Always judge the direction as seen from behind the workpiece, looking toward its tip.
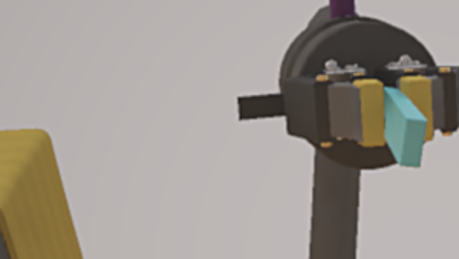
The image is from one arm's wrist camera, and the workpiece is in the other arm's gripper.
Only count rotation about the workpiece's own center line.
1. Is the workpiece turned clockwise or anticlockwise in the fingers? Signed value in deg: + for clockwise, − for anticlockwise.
-10
